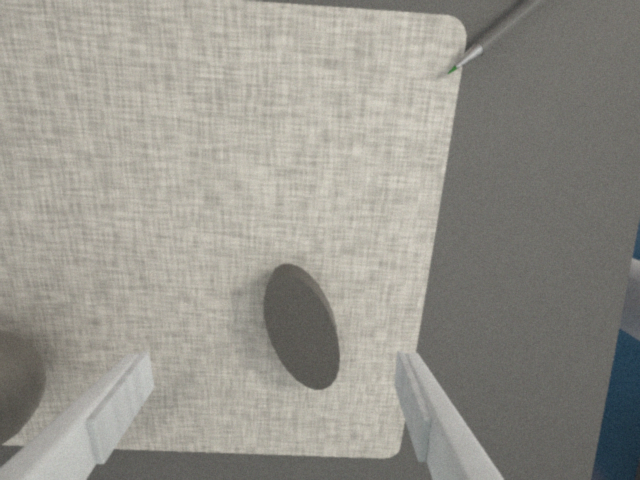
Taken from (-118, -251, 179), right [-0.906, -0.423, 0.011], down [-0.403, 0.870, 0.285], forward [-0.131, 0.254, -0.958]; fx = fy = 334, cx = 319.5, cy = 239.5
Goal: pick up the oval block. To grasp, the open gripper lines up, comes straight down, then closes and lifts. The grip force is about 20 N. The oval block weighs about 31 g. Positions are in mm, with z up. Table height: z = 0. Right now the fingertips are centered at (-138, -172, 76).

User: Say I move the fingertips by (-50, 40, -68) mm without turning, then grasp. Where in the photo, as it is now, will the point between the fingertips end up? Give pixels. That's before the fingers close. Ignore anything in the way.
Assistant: (338, 374)

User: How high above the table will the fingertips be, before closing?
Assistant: 7 mm

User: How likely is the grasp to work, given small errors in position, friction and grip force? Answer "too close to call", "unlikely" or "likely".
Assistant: unlikely

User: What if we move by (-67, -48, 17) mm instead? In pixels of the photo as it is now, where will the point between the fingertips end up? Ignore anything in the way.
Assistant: (532, 362)

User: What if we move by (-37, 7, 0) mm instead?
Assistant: (357, 418)

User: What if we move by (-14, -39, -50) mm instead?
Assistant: (344, 248)

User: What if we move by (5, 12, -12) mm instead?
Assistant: (255, 368)
